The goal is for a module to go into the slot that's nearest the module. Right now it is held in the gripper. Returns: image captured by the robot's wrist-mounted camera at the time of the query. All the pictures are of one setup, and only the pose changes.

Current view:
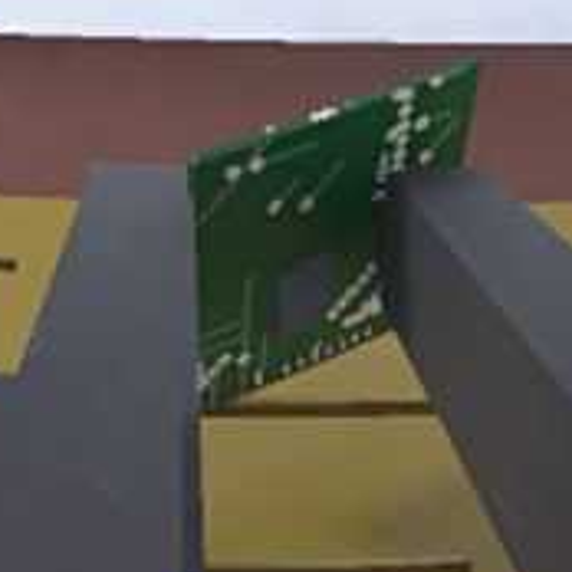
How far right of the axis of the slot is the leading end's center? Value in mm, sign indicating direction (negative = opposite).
0
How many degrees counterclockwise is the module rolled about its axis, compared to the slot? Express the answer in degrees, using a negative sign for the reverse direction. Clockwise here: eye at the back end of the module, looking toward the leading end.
29
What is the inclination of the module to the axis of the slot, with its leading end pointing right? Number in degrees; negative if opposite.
1
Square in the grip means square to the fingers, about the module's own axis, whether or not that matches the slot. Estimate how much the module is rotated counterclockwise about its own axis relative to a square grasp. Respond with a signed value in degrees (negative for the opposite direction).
29
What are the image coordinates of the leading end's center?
[315, 361]
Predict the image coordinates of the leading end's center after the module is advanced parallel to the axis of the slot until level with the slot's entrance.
[304, 429]

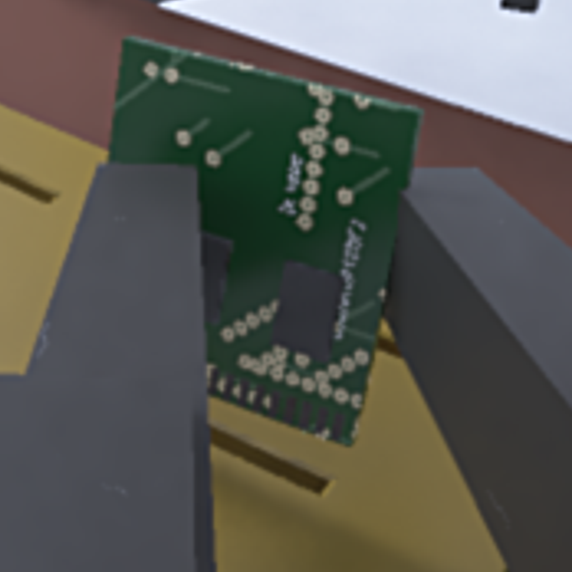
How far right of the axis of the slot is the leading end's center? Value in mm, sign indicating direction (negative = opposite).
2
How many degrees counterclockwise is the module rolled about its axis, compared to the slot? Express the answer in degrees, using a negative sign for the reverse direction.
1
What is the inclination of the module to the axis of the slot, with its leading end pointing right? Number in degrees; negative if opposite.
-4
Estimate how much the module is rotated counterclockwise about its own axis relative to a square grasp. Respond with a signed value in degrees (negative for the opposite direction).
-30
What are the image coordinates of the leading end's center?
[212, 394]
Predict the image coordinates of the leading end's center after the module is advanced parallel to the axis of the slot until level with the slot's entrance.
[209, 435]

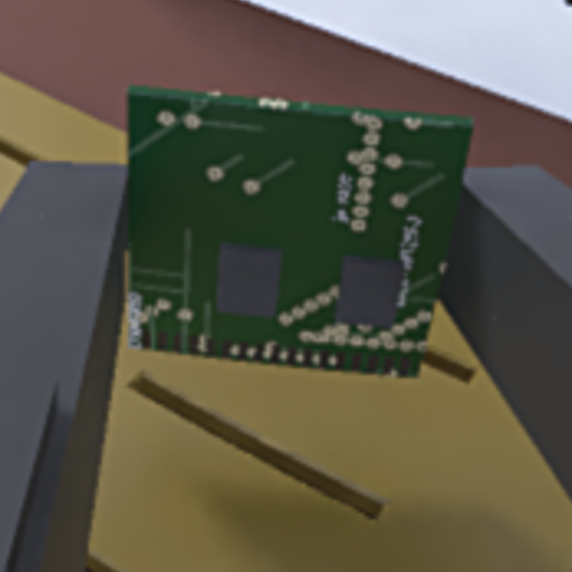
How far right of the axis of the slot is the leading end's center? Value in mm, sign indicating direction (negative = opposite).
1
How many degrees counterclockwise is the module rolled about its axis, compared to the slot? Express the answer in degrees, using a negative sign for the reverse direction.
27
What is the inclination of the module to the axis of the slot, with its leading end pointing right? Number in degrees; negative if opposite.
0
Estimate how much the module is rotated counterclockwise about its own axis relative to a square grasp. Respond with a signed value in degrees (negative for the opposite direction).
-8
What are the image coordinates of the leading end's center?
[273, 361]
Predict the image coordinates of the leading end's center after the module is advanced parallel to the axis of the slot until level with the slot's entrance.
[266, 416]

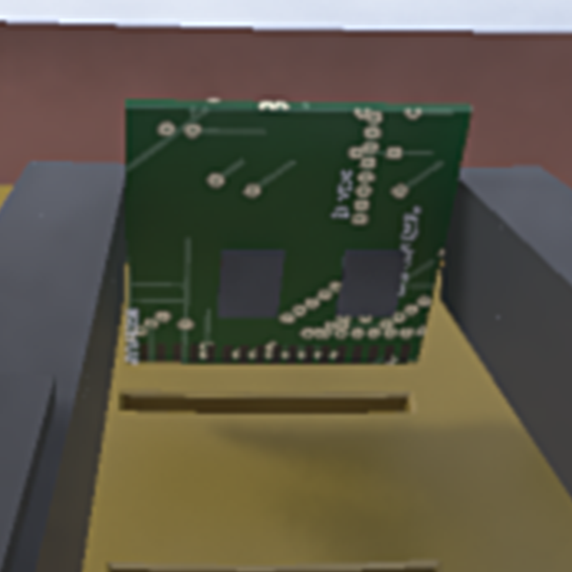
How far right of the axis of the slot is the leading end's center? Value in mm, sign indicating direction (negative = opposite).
0
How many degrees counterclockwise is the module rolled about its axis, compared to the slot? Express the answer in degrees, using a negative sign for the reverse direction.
0
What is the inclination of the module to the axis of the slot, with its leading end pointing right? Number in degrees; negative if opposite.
0
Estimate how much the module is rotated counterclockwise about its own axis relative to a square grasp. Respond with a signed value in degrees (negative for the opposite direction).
0
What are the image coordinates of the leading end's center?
[273, 361]
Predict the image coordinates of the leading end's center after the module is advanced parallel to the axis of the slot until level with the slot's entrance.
[268, 403]
